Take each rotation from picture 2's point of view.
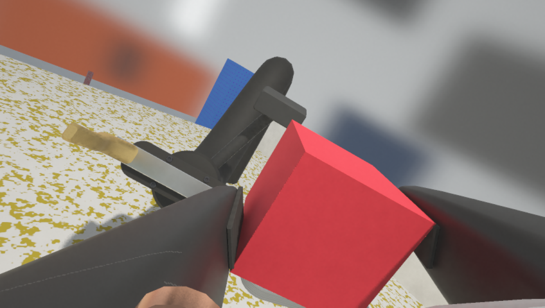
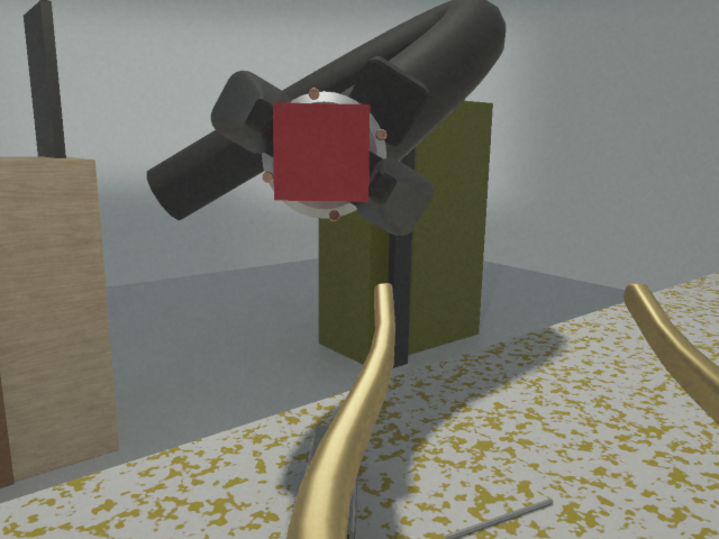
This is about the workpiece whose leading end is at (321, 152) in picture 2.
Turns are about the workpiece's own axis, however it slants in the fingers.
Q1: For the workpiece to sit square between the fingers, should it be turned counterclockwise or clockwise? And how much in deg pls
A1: Clockwise, 30 degrees

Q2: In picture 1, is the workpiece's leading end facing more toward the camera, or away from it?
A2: Away
